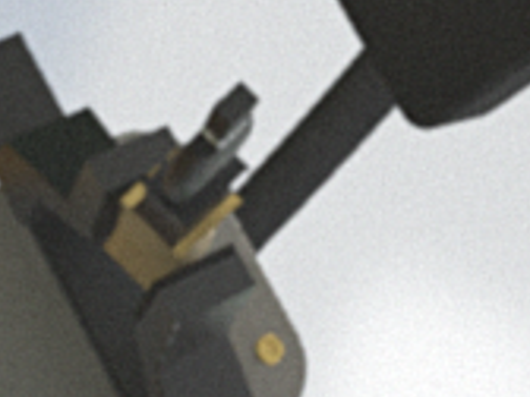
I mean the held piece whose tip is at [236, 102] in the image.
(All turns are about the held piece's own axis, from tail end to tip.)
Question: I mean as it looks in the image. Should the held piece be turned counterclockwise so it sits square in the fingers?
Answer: No
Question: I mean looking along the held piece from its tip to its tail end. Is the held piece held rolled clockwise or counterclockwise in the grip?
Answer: Counterclockwise
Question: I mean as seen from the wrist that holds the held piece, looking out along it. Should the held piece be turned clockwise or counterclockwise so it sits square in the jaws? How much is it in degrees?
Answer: Counterclockwise, 17°
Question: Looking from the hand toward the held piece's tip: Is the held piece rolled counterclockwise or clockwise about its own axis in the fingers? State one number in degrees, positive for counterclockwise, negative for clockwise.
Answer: -17
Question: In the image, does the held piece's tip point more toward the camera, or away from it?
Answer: Toward
